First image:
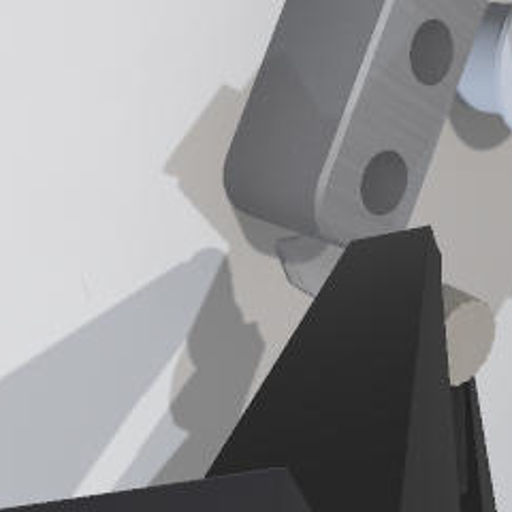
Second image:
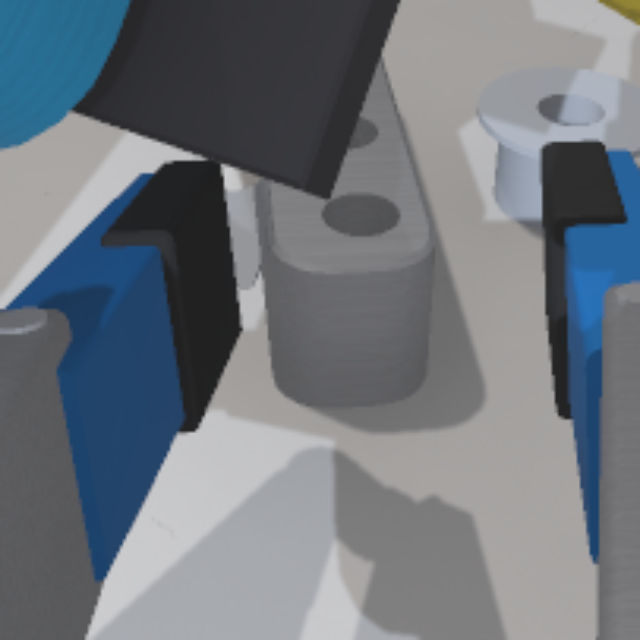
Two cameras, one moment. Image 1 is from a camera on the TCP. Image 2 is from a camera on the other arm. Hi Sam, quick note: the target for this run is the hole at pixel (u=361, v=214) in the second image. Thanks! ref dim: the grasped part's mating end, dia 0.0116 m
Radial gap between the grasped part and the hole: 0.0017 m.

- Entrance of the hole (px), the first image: x=384, y=183
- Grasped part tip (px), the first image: x=280, y=244
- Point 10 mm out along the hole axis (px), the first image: x=417, y=191
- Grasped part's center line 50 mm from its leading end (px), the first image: x=455, y=338
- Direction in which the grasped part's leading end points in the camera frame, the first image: [-0.66, -0.27, 0.70]
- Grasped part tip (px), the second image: x=245, y=285
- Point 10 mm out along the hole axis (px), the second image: x=362, y=169
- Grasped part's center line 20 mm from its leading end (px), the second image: x=235, y=195
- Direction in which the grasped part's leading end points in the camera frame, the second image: [-0.01, 0.76, 0.65]
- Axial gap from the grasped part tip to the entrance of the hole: 0 mm
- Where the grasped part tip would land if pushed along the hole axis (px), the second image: x=245, y=286
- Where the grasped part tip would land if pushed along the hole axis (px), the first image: x=279, y=244
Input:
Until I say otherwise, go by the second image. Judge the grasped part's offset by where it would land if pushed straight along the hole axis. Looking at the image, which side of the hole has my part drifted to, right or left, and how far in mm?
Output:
Left, 21 mm
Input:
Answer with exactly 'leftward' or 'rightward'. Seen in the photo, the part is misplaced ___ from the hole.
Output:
leftward
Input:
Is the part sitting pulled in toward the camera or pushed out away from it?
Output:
Pulled in toward the camera, 23 mm.
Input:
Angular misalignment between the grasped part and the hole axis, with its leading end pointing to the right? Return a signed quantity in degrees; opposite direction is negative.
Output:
+3
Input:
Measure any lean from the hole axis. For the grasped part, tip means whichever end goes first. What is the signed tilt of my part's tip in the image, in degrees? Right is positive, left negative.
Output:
3°
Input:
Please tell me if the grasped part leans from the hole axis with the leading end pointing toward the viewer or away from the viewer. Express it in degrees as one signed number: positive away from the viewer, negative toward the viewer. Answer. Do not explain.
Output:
+5
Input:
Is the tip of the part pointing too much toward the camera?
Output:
No
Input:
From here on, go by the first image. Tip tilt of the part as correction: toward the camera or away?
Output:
As correction, the tip should be tilted 4° toward the camera.
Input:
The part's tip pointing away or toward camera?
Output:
away
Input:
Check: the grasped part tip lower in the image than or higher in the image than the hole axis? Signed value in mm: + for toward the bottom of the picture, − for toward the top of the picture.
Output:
+19
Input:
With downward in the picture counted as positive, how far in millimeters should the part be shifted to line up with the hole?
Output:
-19 mm
